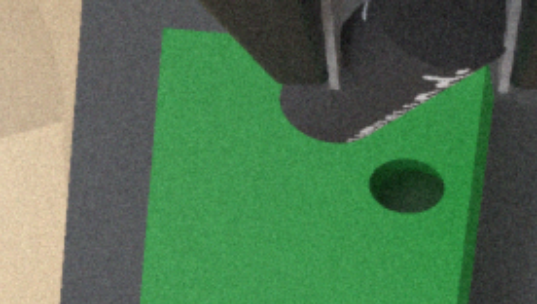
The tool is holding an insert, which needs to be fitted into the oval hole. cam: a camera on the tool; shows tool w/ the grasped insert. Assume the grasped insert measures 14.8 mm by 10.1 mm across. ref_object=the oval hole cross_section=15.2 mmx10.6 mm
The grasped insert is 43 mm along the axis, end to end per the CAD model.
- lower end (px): (331, 105)
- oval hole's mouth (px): (406, 186)
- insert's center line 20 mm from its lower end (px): (375, 70)
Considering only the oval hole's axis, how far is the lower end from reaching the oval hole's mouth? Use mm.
Can't tell exactly from nearly end-on: roughly 52 to 73 mm. A look from the side would help.
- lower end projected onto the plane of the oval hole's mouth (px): (391, 180)
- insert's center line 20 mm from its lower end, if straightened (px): (297, 62)
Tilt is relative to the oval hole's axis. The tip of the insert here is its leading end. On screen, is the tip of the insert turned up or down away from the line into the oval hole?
up
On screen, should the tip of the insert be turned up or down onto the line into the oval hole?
down
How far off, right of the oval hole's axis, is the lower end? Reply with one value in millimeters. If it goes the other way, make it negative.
-2.9
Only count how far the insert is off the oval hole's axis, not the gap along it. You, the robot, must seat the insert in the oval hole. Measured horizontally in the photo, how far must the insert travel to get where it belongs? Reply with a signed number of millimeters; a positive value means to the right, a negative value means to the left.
+2.9 mm
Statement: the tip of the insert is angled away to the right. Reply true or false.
false
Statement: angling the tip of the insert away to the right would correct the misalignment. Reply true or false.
true
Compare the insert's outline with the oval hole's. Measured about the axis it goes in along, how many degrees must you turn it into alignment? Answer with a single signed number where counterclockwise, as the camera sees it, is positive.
-3 degrees
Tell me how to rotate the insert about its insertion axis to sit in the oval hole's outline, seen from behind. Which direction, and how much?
Clockwise, 3 degrees
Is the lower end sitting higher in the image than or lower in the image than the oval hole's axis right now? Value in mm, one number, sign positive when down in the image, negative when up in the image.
-1.3
